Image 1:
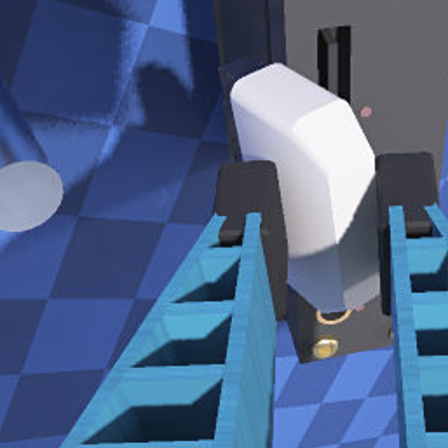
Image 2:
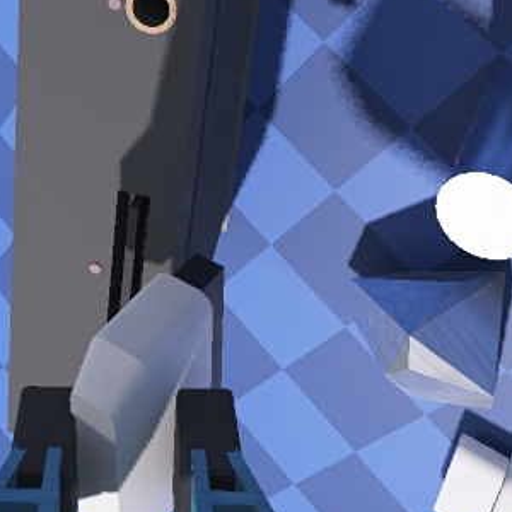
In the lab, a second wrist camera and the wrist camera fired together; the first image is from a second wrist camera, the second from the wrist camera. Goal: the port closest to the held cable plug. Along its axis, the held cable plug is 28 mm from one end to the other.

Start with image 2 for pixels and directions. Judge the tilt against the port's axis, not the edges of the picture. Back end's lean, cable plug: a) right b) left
b

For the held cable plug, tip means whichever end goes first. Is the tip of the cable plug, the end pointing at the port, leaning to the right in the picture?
Yes

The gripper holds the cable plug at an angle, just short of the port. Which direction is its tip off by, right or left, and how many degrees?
Right, 21 degrees

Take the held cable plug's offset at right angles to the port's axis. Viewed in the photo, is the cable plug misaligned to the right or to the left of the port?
Right

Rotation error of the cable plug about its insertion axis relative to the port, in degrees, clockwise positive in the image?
-4

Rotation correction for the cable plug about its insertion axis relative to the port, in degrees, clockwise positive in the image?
+4

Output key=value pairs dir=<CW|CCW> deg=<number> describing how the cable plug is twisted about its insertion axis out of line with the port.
dir=CCW deg=4

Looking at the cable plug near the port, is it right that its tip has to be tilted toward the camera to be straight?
No

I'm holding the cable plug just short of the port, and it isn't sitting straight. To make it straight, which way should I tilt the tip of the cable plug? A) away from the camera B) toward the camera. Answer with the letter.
A

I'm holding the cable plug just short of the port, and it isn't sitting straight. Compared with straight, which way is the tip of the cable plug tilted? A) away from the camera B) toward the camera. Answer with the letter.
B
